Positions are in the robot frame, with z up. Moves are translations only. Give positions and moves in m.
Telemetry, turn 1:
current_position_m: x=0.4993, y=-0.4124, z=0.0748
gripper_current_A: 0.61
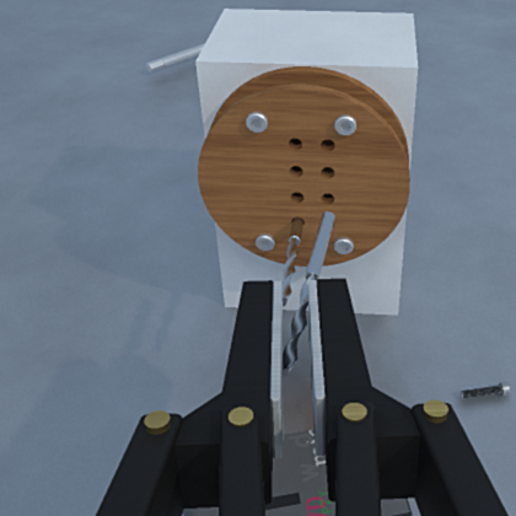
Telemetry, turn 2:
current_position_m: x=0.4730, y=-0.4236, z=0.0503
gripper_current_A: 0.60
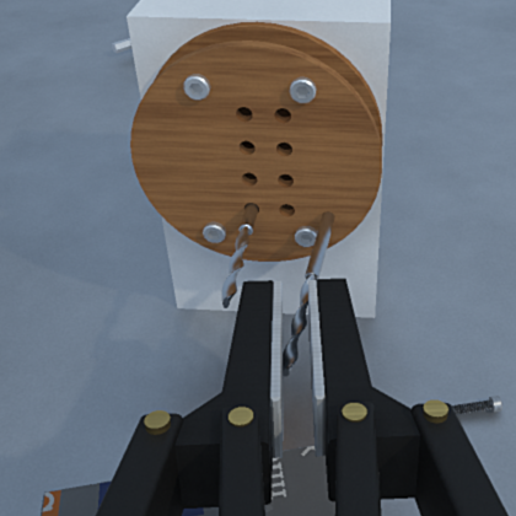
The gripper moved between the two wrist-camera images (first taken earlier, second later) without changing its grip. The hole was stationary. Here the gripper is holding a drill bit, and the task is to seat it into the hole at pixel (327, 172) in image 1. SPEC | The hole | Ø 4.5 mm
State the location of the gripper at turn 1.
x=0.4993, y=-0.4124, z=0.0748
